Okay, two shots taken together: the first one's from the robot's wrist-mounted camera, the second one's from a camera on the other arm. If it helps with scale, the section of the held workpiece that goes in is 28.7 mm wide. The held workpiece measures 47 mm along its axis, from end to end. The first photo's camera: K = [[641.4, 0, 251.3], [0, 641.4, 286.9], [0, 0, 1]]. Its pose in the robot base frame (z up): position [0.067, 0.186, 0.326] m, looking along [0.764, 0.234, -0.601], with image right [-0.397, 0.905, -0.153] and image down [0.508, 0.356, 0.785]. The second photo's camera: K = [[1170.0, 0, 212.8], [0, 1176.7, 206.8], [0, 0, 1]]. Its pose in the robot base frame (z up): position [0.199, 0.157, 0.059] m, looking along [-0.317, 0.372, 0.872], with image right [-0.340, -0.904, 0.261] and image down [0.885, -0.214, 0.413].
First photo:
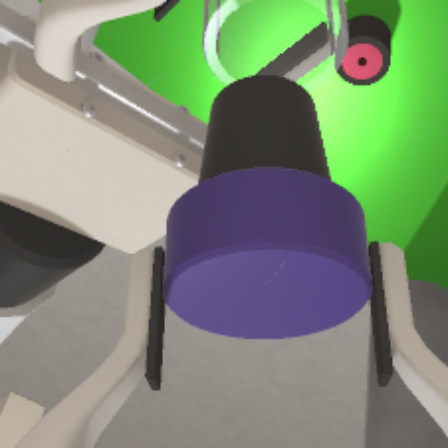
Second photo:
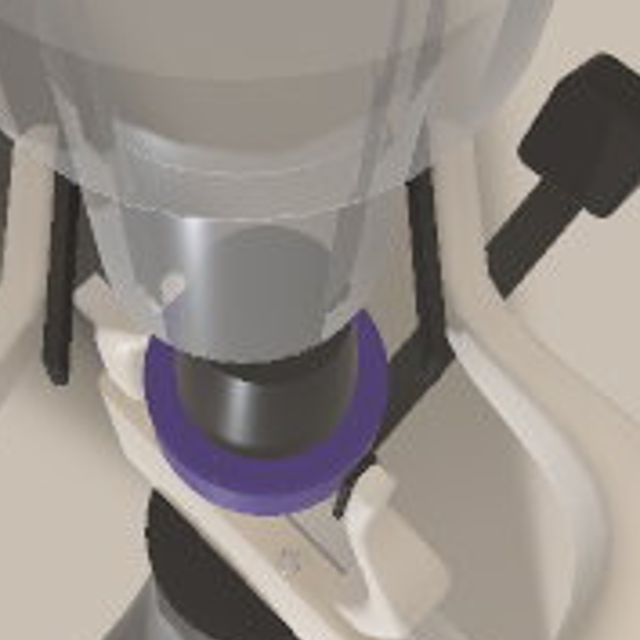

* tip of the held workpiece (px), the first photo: [263, 114]
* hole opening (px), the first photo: [275, 47]
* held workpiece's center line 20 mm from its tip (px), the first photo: [264, 186]
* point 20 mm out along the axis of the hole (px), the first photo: [277, 109]
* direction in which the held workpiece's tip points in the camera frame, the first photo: [-0.01, -0.89, 0.46]
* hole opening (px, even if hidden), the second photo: [243, 224]
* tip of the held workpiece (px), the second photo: [268, 302]
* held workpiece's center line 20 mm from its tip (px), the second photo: [266, 350]
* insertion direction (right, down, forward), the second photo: [-0.03, -0.44, -0.90]
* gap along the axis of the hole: 22.7 mm
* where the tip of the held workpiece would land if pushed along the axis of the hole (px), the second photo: [271, 234]
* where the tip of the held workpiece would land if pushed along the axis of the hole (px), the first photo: [261, 42]
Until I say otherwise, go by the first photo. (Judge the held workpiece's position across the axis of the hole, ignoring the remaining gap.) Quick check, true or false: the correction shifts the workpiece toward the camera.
False
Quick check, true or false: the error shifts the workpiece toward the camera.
True
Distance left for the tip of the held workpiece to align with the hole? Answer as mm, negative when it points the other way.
-3.3
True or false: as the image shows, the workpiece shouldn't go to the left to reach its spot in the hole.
True
